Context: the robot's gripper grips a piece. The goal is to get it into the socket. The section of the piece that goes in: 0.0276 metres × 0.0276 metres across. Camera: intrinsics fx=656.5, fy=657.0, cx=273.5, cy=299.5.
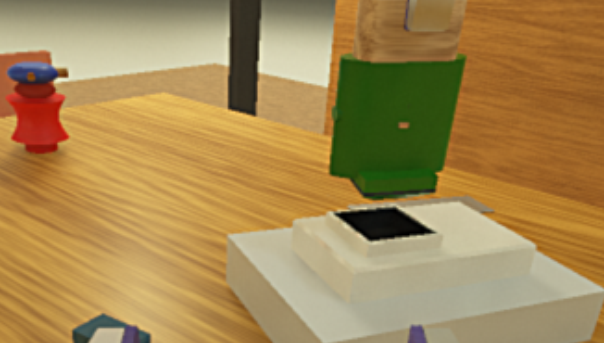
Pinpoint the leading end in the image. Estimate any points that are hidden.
(383, 192)
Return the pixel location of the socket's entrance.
(383, 222)
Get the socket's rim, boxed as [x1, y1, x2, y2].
[334, 206, 434, 240]
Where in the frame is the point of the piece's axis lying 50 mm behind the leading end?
(404, 55)
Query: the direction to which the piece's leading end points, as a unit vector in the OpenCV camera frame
[-0.05, 0.82, 0.57]
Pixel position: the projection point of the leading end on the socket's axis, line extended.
(387, 194)
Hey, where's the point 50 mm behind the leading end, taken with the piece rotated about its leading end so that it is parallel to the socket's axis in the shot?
(403, 52)
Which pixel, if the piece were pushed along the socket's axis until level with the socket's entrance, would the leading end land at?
(379, 220)
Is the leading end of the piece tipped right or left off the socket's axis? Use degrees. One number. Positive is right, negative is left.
-0.5
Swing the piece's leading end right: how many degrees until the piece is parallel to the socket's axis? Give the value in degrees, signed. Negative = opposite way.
+0.5
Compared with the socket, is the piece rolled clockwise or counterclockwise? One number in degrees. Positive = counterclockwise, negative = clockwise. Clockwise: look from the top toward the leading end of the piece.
-9.7
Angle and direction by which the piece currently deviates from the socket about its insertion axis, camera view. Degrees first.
9.7° clockwise
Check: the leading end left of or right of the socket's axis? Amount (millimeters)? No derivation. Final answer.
left, 1.5 mm
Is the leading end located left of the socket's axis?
yes
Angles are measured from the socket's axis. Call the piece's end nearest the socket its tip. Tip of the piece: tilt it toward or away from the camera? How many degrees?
Toward, 5.9°
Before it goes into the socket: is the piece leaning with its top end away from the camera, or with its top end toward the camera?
toward
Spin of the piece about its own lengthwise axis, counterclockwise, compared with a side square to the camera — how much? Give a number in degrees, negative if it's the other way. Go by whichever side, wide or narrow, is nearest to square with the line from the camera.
+24.8
